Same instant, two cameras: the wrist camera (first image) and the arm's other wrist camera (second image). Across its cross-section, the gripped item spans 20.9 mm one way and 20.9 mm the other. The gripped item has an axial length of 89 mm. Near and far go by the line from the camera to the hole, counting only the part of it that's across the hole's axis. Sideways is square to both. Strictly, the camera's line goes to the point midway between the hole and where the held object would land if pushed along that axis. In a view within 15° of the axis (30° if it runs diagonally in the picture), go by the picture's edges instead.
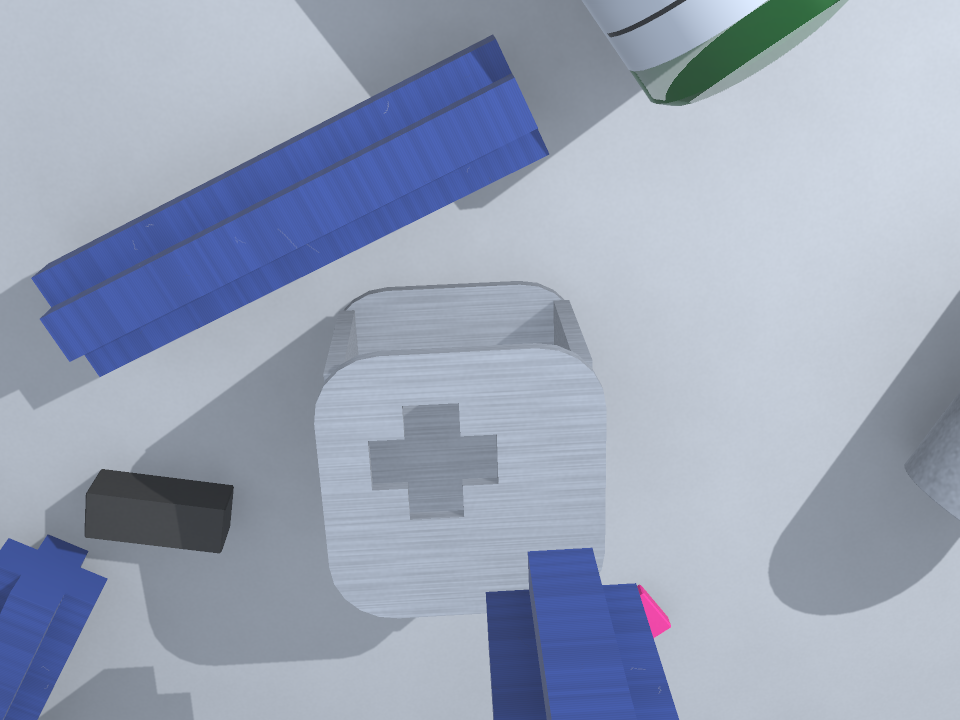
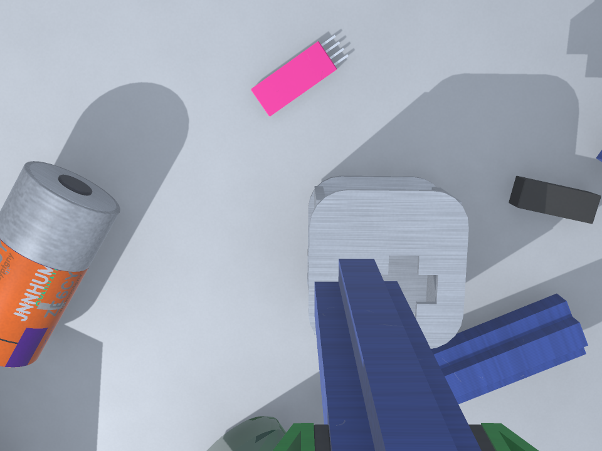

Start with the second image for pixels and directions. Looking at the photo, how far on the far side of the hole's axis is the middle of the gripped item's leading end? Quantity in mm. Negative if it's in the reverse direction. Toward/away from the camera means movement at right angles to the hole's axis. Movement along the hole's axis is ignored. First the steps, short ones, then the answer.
The second image: tip at [355, 298], hole at [402, 289]
The first image: tip at [561, 614], hole at [433, 462]
Let g be the gap along the axis, d the offset away from the second image's camera, and s the offset to the right in the second image
s ≈ -13.0 mm
In the second image it looks -3.3 mm out along the axis: 0.32 g + 0.94 d + 0.09 s = -3.3
In the first image it looks 21.4 mm out along the axis: 0.46 g - 0.8 d + 0.38 s = 21.4
Solving: g = 33.5 mm, d = -13.7 mm
Final answer: -13.7

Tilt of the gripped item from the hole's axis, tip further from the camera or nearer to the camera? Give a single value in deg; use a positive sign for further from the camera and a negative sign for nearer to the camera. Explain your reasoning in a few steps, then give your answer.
Tip at [355, 298]
50 mm back along its center line: [381, 391]
If it were straight, that would be at [378, 382]
The difference has a component of 9.5 px further from the camera
At about 5.19 px/mm, that's 9.5 / 5.19 = 1.8 mm
Its back end leans asin(1.8 / 50) = 2° that way, so its tip points nearer to the camera
Final answer: -2

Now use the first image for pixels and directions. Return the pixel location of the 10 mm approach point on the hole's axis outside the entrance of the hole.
[434, 492]

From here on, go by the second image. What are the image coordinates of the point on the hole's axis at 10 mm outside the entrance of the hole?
[407, 299]

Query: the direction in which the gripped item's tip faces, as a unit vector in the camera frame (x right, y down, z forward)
[-0.01, -0.23, 0.97]

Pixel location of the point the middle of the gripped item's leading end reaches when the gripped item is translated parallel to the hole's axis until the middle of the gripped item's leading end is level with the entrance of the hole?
[346, 264]

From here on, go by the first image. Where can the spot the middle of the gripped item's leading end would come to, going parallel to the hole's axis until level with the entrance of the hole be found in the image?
[538, 497]

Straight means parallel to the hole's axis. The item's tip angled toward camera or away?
away

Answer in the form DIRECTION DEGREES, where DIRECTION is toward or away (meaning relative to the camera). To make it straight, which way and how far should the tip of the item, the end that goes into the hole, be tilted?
toward 2
